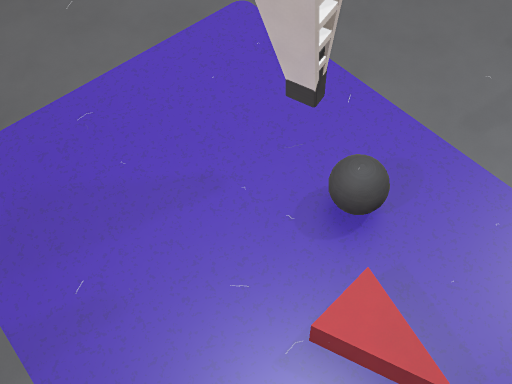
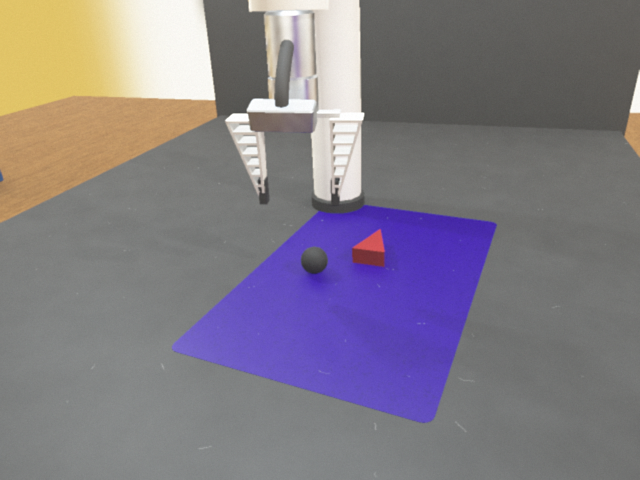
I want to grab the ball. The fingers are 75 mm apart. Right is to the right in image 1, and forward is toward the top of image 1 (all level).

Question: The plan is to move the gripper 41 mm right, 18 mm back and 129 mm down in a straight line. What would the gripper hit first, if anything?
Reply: The table
